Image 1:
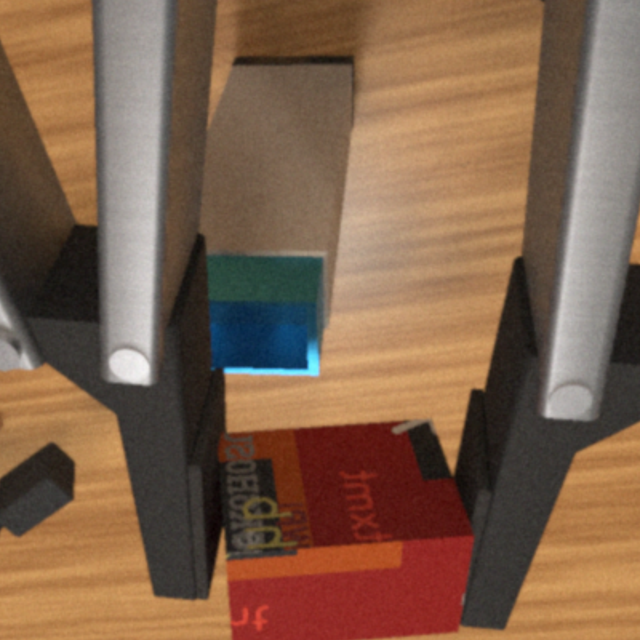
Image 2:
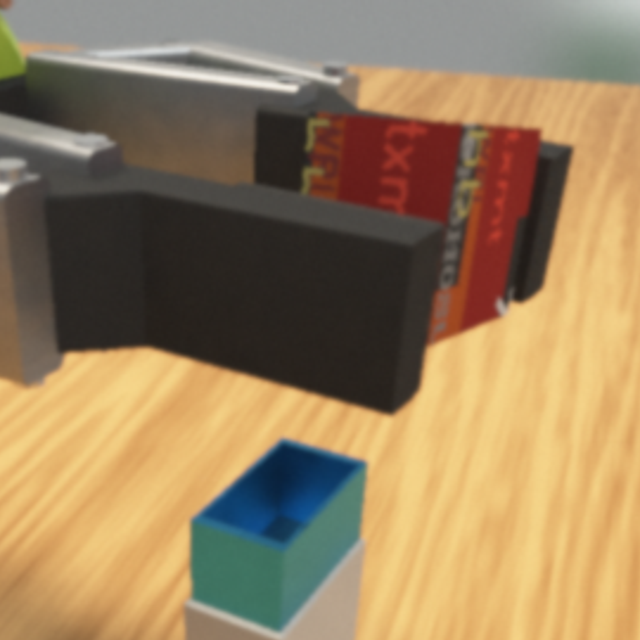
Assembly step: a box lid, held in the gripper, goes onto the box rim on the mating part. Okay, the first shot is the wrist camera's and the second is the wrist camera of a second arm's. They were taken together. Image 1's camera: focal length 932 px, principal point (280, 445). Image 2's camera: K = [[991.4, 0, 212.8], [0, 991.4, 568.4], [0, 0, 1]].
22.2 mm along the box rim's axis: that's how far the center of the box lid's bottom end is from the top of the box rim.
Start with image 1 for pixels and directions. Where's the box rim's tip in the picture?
(235, 337)

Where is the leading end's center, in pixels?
(323, 473)

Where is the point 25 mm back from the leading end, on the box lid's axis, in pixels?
(348, 594)

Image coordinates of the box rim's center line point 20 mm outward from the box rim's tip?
(216, 414)

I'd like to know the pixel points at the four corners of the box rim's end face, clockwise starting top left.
(148, 299), (316, 302), (318, 375), (160, 370)

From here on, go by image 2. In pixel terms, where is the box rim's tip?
(283, 489)

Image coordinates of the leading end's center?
(404, 319)

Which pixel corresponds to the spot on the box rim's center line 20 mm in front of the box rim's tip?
(289, 361)

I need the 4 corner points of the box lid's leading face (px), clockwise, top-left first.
(289, 323), (387, 296), (507, 316), (427, 349)

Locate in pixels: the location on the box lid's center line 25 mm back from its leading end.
(433, 123)

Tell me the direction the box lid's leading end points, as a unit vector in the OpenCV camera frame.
[-0.07, 0.90, 0.42]

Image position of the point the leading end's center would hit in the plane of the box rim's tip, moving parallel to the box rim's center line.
(387, 457)

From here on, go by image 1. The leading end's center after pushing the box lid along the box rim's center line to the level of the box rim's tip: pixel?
(333, 384)

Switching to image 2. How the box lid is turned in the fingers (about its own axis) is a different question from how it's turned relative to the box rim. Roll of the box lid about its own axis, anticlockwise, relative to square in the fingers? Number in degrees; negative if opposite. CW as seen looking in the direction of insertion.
+2.2

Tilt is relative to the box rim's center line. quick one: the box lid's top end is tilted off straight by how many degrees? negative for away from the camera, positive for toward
-11.8°

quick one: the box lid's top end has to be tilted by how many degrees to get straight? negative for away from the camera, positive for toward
+11.8°

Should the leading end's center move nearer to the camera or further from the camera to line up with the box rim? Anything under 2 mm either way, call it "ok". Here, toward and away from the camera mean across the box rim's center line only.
Nearer

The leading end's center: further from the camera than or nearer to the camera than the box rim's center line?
Further

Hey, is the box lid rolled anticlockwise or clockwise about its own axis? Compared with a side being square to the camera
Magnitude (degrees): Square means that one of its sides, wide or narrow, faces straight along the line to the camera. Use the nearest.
Clockwise, 21.1°

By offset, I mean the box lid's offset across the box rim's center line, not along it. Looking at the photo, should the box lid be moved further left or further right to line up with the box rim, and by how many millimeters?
Further left, 15.0 mm

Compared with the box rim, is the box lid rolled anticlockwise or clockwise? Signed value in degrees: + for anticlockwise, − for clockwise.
-2.0

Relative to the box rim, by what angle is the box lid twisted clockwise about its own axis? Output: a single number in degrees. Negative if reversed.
+2.0
